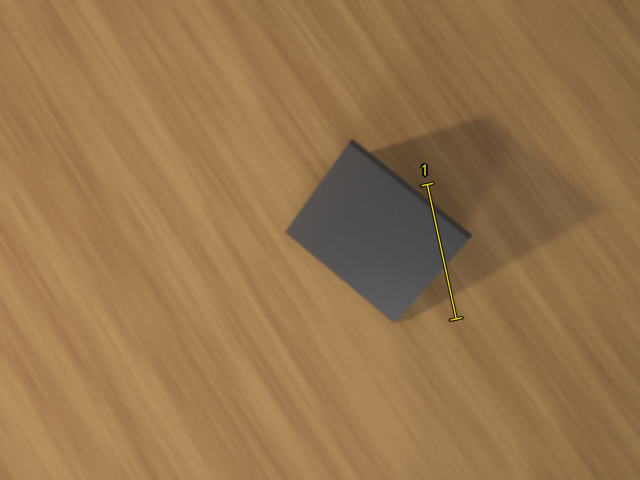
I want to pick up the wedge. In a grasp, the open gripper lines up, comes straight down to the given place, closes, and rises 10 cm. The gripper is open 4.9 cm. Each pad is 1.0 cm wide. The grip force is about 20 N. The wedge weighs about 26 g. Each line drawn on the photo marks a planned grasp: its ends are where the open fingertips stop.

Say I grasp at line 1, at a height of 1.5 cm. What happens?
It slips out as the fingers close.
